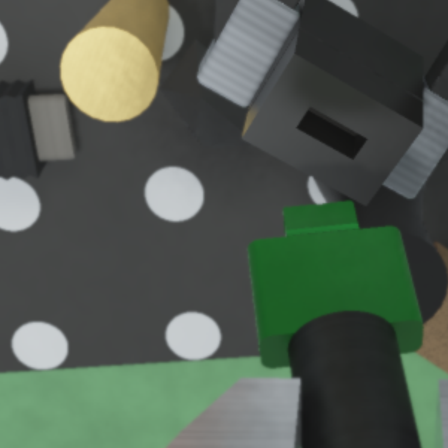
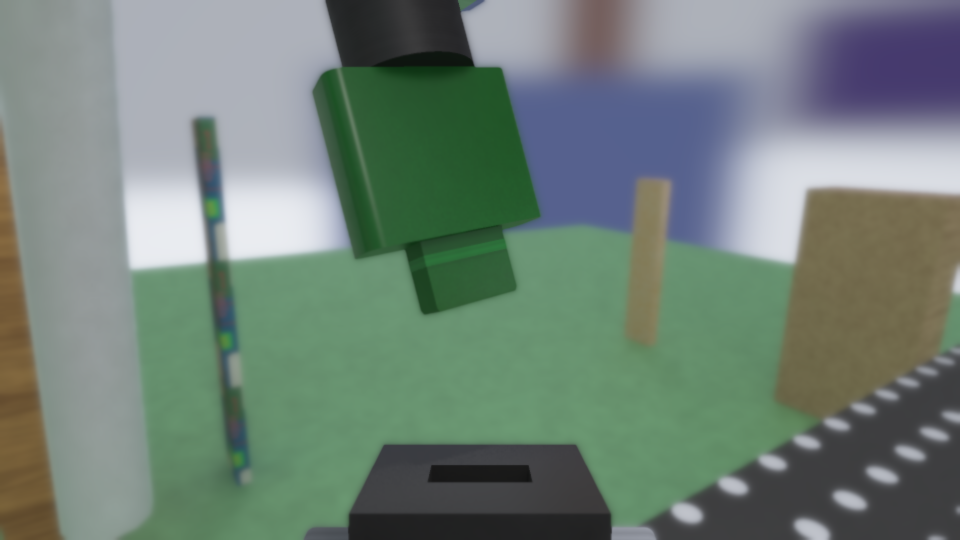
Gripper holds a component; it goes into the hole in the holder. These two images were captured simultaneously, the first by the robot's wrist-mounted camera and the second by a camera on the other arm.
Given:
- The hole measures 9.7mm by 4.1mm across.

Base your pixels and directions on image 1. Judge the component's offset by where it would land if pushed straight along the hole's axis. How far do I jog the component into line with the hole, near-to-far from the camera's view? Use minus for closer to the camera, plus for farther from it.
-3 mm
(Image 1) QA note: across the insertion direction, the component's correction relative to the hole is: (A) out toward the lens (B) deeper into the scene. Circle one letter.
A
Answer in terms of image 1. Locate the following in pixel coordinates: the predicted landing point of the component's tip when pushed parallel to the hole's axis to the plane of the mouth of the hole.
(325, 154)
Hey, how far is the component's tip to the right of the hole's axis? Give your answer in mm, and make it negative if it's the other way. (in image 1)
-1
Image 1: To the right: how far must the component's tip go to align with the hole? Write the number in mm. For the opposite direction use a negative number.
1
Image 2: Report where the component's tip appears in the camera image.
(470, 303)
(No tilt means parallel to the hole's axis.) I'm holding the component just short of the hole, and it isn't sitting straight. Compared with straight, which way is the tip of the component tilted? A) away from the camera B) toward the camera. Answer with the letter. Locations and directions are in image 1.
B
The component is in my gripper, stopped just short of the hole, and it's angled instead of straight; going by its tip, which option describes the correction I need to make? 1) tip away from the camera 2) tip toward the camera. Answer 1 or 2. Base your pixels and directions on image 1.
1
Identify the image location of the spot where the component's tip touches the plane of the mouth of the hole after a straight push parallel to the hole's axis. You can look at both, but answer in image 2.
(470, 459)
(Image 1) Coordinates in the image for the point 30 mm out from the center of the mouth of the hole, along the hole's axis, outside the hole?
(317, 253)
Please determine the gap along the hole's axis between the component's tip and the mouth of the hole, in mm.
16 mm
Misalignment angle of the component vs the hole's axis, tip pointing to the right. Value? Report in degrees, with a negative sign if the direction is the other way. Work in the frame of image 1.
-12
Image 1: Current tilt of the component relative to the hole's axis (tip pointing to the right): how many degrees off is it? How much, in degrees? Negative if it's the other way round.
-12
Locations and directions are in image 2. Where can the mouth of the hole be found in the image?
(479, 473)
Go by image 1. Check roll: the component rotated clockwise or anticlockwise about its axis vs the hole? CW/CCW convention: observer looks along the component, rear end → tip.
anticlockwise
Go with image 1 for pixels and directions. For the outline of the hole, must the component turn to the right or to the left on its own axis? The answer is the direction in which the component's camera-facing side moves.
right
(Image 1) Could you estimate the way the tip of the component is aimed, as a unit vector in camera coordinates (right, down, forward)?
[-0.16, -0.76, 0.64]
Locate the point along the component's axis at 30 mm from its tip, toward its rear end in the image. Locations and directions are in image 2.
(396, 18)
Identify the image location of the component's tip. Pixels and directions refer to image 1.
(318, 214)
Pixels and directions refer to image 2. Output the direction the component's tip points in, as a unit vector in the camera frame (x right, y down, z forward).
[0.25, 0.97, -0.02]
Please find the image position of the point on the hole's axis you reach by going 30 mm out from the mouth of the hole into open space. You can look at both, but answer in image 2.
(479, 157)
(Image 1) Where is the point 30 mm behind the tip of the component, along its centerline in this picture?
(350, 387)
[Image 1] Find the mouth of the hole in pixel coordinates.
(331, 133)
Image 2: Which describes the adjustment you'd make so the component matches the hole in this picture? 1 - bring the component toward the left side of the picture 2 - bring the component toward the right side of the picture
2
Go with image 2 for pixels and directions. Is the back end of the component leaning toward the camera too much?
No
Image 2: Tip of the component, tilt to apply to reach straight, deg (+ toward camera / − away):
-3°
